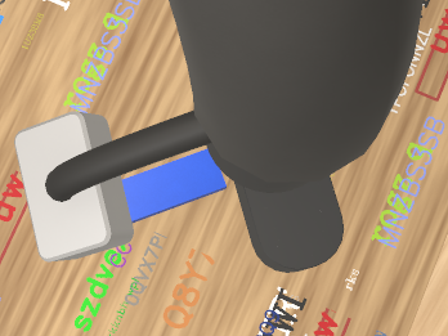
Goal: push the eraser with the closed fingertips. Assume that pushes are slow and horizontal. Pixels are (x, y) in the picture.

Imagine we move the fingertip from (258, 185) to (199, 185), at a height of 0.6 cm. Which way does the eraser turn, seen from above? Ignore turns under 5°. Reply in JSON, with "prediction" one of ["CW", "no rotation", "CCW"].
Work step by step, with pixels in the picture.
In the picture, it goes mostly left.
The center of mass is at (169, 186).
The push's line passes through the center of mass.
Pushing left, through the center of mass, slides it with almost no turn.
Answer: {"prediction": "no rotation"}
